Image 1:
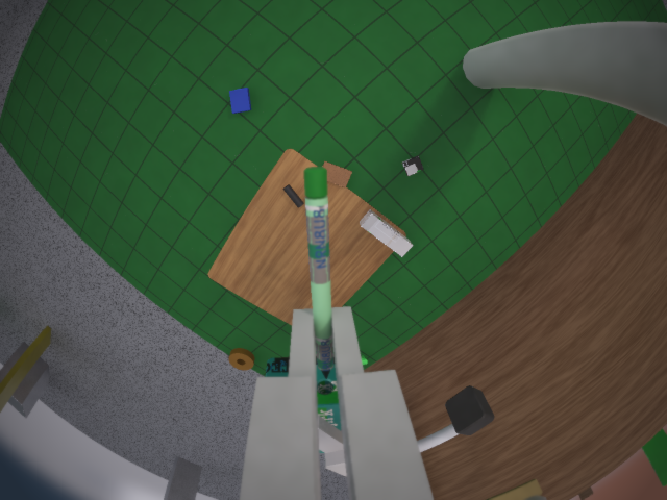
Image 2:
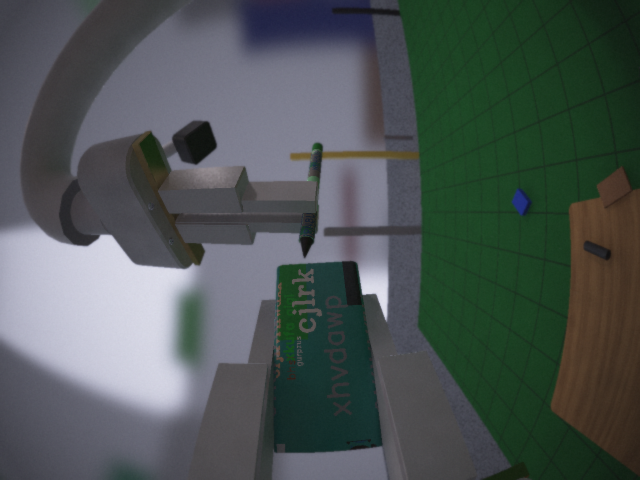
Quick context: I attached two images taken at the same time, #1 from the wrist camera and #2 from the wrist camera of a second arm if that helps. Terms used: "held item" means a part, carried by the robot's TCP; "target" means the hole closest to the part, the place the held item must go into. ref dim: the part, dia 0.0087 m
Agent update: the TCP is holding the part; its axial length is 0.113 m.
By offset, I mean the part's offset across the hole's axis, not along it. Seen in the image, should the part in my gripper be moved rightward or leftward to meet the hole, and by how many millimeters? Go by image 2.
Rightward, 1.0 mm
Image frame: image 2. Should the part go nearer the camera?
No
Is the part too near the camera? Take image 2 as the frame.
Yes
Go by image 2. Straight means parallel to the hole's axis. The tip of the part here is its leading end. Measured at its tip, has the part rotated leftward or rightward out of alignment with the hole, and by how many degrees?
Leftward, 6°
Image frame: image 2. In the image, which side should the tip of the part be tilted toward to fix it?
Right
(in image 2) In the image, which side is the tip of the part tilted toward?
Left
